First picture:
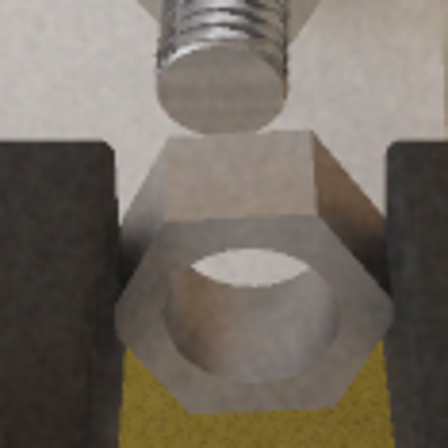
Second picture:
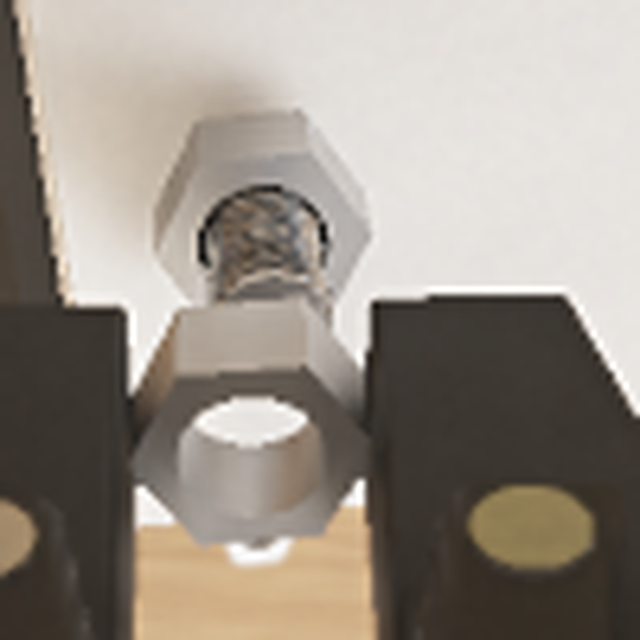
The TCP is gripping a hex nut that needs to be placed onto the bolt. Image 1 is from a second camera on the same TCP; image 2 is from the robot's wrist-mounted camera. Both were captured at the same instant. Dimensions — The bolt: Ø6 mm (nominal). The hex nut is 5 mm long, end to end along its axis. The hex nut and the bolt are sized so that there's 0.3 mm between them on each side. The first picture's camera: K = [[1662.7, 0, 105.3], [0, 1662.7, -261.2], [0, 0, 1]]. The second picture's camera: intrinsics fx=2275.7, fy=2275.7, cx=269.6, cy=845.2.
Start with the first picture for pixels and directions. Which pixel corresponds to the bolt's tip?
(220, 92)
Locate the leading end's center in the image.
(249, 223)
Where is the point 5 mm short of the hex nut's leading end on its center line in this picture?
(251, 315)
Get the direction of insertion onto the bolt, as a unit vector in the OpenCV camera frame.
[0.09, -0.54, 0.84]
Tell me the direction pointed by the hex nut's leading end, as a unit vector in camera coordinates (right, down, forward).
[0.06, -0.43, 0.90]
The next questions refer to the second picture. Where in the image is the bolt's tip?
(272, 328)
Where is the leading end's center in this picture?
(250, 386)
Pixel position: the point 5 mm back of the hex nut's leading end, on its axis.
(252, 458)
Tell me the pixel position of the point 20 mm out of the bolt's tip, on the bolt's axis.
(299, 570)
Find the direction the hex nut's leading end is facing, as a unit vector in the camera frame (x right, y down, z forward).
[-0.02, -0.76, 0.65]
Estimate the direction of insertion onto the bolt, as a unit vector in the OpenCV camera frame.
[-0.06, -0.67, 0.74]
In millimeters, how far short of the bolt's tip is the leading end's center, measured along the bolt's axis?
6.6 mm
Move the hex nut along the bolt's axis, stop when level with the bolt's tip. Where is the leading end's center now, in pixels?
(243, 315)
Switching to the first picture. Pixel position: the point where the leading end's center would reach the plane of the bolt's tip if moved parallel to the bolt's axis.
(252, 106)
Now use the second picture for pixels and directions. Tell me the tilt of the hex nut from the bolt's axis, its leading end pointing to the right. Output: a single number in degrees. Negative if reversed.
3
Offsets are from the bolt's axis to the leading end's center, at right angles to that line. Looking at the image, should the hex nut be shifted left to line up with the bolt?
No
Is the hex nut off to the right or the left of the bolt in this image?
The left
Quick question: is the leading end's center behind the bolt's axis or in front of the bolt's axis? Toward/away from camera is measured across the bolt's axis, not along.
in front
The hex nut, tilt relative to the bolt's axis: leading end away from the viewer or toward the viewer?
toward
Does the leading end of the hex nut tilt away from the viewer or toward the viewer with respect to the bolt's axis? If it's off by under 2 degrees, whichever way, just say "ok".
toward
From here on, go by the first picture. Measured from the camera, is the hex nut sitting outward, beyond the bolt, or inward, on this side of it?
Outward
